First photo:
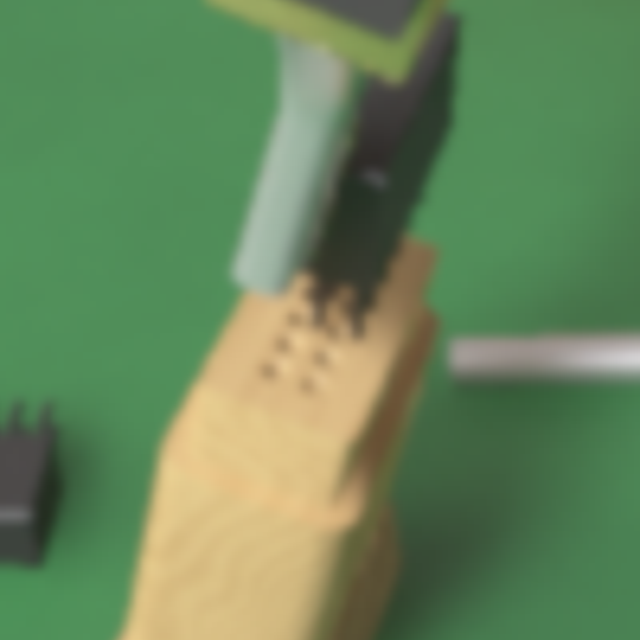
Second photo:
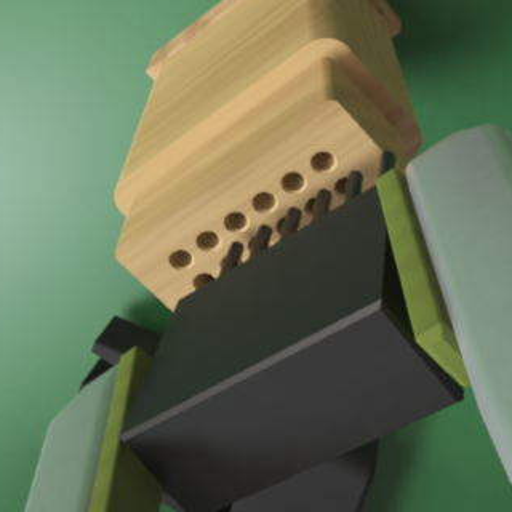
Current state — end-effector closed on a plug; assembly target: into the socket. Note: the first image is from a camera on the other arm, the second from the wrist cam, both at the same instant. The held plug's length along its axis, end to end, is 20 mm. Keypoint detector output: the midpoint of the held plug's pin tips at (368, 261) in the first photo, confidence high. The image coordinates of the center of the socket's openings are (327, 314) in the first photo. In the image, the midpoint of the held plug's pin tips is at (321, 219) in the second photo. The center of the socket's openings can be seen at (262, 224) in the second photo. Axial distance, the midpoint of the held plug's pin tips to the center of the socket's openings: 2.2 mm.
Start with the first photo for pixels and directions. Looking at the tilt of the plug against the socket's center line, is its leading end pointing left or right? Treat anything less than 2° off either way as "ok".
Right
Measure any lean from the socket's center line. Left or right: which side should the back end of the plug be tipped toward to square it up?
Right
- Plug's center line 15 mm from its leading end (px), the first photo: (374, 131)
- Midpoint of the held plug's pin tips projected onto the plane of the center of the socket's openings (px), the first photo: (363, 280)
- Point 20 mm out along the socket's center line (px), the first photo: (376, 134)
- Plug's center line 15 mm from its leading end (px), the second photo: (293, 352)
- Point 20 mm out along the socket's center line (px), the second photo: (252, 428)
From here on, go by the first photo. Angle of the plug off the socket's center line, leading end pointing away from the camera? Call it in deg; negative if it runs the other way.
5
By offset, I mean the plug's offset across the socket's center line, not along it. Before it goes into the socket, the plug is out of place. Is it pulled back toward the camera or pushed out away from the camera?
Pushed out
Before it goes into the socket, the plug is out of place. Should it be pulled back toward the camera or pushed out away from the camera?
Pulled back
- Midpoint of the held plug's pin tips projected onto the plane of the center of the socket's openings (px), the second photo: (320, 202)
